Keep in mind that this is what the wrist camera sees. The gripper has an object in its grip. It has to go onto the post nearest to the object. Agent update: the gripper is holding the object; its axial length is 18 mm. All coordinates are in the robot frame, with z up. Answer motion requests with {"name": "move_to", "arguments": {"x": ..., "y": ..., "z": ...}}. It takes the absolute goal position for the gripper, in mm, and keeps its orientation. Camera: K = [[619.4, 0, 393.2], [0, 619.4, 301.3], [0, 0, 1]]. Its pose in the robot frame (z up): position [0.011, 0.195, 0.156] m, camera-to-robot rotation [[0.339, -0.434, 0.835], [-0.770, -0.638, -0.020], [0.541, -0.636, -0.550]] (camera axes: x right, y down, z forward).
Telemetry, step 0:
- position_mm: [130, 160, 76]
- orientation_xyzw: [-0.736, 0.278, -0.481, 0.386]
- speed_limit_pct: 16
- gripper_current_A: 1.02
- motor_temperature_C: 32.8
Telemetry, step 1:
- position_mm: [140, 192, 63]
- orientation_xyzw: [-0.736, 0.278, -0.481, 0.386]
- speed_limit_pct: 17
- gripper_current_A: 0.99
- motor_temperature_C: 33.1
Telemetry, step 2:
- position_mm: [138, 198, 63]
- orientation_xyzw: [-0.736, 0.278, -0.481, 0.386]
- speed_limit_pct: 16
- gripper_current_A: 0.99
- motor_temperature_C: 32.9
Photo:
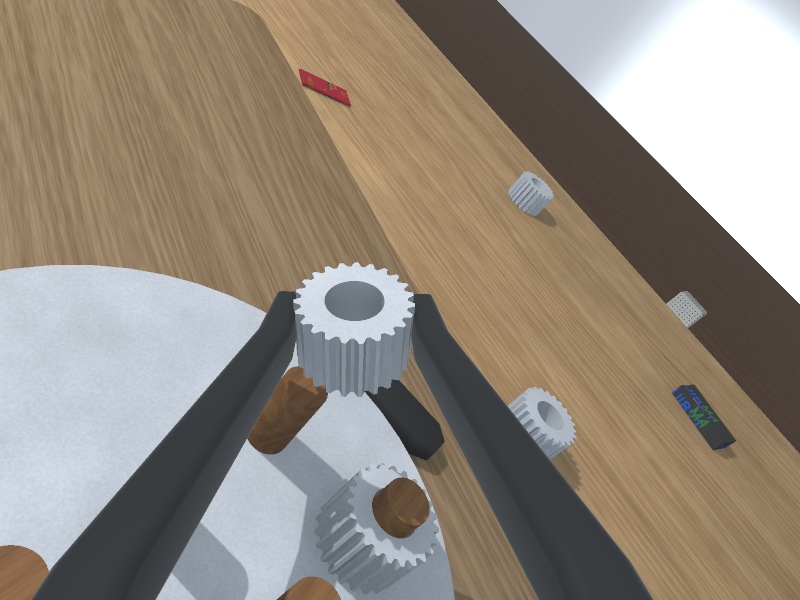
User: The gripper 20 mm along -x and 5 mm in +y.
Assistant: {"name": "move_to", "arguments": {"x": 118, "y": 203, "z": 63}}

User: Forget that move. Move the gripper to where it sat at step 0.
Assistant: {"name": "move_to", "arguments": {"x": 130, "y": 160, "z": 76}}
